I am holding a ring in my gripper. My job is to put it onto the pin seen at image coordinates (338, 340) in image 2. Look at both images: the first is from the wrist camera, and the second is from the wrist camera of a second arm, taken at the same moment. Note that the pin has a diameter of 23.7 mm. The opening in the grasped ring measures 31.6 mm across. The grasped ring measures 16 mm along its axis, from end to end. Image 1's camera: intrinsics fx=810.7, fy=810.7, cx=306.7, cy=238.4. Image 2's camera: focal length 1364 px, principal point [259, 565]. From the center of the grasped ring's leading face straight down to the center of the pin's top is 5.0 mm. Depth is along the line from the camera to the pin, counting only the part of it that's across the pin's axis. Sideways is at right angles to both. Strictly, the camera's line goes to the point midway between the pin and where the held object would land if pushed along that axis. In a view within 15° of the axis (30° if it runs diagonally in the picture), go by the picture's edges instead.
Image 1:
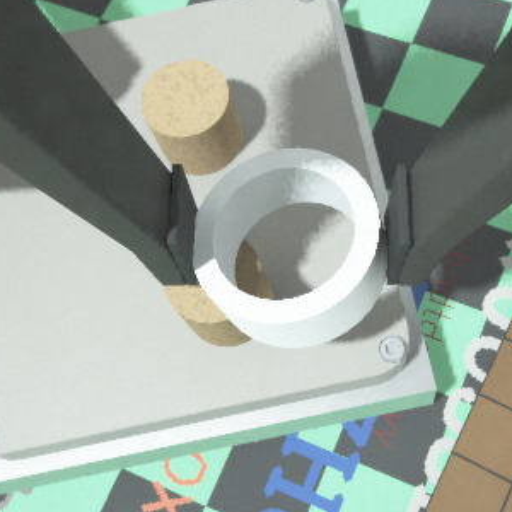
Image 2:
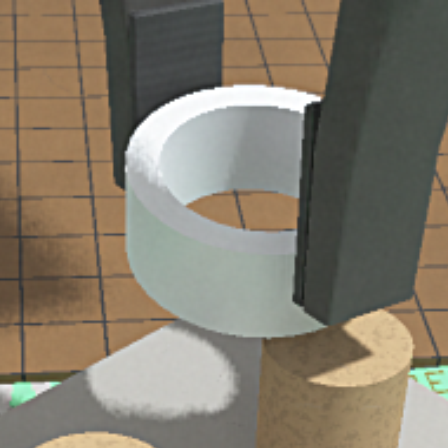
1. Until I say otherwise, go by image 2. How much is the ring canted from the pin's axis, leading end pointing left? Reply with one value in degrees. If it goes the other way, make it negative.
1
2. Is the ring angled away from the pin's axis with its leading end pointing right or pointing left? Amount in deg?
1° left
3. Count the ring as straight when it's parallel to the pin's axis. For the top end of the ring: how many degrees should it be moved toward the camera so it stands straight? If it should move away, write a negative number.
-8°
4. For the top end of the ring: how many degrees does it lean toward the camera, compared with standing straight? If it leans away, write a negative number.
+8°
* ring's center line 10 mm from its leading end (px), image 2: [259, 199]
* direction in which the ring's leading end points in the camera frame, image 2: [-0.07, 0.61, 0.79]
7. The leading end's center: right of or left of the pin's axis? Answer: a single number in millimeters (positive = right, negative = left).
-14.4
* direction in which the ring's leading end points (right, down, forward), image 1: [0.21, 0.43, 0.88]
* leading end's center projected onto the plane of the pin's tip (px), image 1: [301, 269]
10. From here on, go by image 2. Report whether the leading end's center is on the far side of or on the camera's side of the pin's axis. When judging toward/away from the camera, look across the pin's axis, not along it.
far side
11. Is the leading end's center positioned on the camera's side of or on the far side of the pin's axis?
far side
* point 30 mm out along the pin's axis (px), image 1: [182, 227]
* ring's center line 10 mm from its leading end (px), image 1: [289, 244]
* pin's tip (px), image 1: [212, 275]
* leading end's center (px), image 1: [299, 262]
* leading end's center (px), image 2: [255, 250]
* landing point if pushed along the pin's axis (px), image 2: [253, 276]
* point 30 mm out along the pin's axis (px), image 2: [357, 165]
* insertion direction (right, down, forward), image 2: [-0.05, 0.71, 0.70]
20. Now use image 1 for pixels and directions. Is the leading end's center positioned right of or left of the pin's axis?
right
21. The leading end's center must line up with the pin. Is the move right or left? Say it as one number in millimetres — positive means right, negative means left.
-20.1
